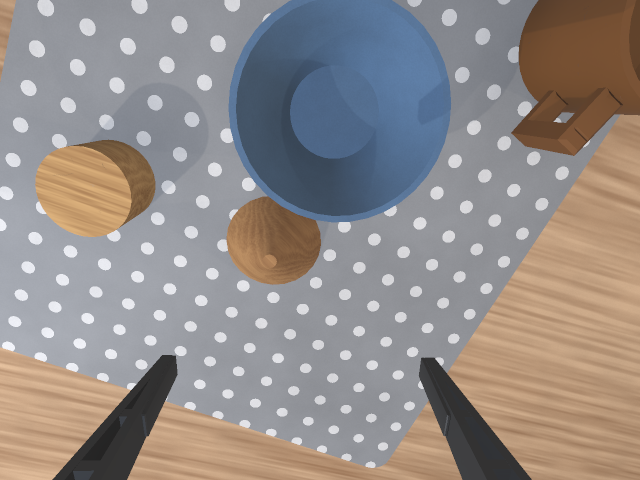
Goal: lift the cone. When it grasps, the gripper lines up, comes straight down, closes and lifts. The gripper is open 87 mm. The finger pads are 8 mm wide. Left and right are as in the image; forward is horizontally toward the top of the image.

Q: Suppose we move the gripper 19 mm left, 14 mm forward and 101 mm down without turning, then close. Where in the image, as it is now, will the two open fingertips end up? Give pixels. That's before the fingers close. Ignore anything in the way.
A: (195, 236) and (344, 239)

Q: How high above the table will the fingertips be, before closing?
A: 23 mm

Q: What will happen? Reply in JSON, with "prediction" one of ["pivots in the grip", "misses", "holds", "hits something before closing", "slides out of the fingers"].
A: {"prediction": "slides out of the fingers"}

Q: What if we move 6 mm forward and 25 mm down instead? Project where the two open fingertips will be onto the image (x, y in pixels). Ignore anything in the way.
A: (194, 314) and (404, 316)

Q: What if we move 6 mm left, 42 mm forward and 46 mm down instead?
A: (183, 214) and (384, 219)
